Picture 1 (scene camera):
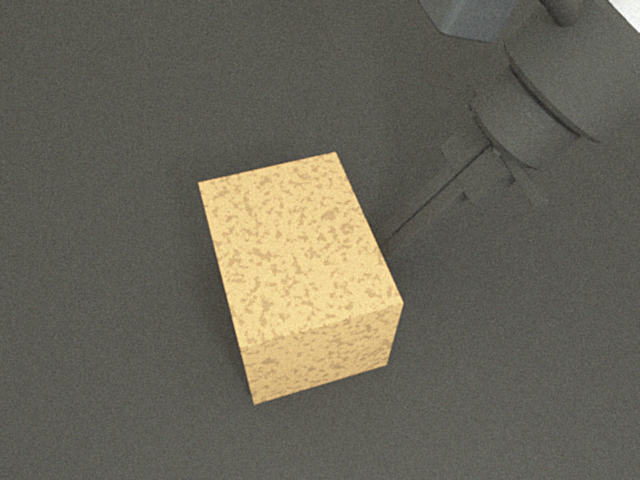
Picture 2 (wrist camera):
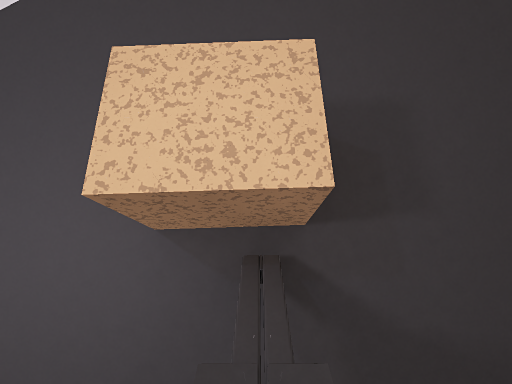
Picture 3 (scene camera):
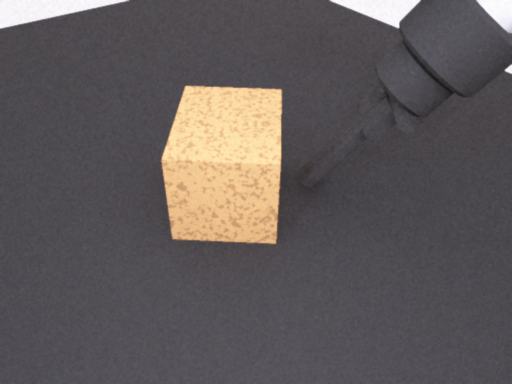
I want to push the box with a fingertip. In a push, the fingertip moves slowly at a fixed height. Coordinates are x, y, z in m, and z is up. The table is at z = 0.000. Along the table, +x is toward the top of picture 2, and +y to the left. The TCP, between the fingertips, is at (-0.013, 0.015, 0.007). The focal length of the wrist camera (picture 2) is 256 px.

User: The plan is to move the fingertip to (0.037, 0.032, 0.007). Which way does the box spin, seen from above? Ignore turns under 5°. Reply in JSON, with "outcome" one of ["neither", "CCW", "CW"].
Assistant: {"outcome": "neither"}

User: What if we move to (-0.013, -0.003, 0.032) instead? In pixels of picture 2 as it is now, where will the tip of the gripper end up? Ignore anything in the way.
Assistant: (295, 258)

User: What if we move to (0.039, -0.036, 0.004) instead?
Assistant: (335, 185)

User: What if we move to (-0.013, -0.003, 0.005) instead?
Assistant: (290, 261)
